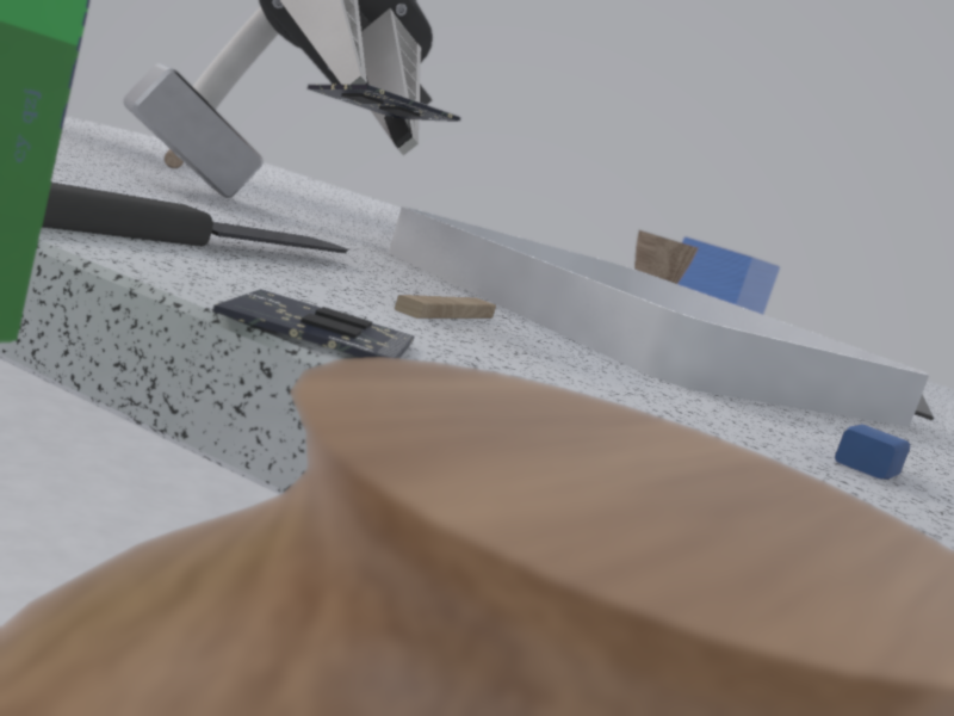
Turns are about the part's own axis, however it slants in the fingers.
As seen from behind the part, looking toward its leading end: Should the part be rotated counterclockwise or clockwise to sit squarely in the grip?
Counterclockwise

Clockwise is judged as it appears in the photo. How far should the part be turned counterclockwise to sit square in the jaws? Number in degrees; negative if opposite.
-29.1
